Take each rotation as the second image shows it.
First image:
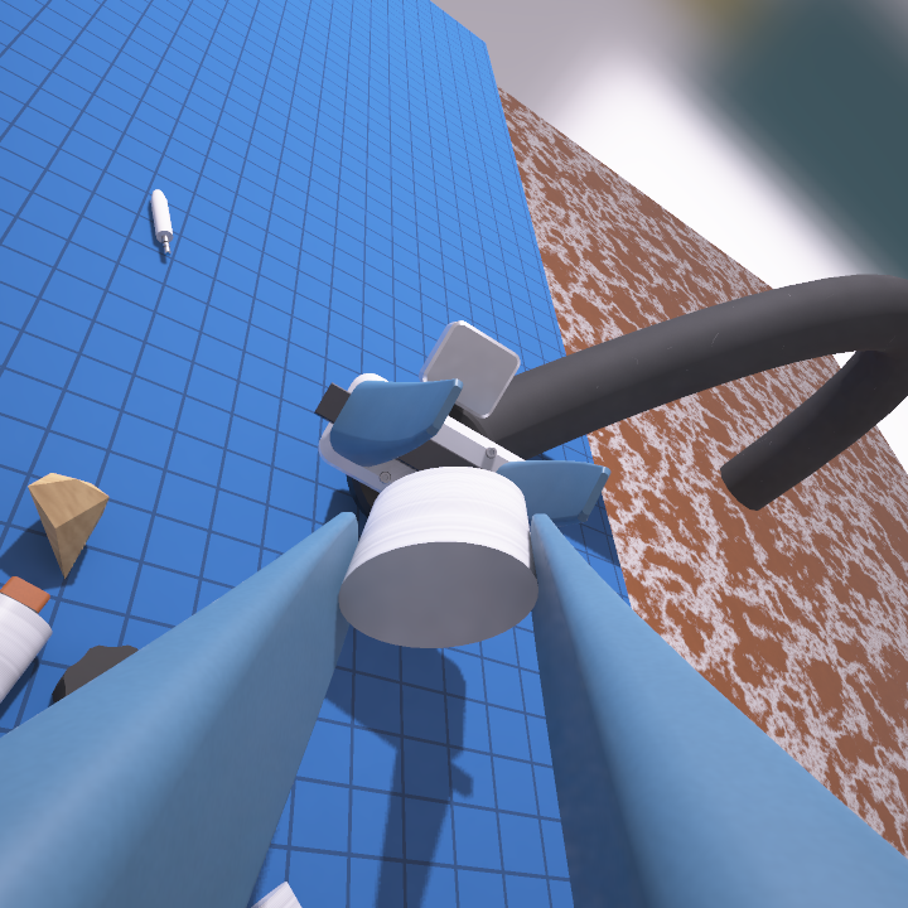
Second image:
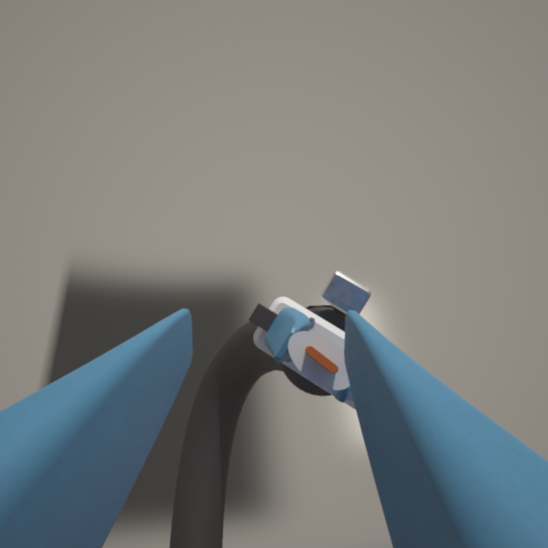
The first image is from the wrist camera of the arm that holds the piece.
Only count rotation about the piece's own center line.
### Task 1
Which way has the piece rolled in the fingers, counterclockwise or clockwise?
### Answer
clockwise
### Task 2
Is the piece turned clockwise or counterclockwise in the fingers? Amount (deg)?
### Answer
6° clockwise
